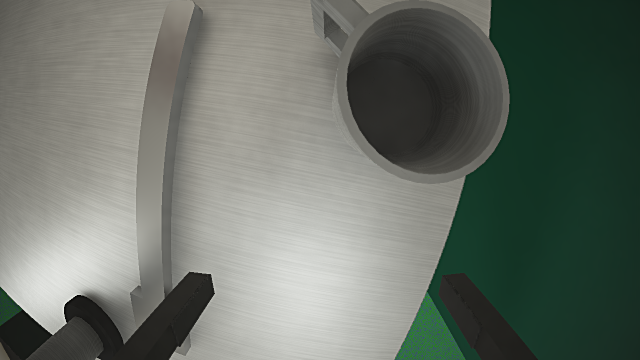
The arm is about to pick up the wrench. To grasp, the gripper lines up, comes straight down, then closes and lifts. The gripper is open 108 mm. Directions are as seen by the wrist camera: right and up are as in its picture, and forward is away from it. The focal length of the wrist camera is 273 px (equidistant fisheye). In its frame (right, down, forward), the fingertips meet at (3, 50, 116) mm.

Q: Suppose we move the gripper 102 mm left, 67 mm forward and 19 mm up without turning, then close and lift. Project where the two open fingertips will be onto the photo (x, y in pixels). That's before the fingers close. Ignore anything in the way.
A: (131, 217) and (253, 224)

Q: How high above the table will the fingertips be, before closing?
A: 6 mm

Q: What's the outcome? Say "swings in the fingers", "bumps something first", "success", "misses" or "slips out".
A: success

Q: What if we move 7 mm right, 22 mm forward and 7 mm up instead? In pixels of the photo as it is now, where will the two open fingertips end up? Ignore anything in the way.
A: (238, 258) and (436, 257)
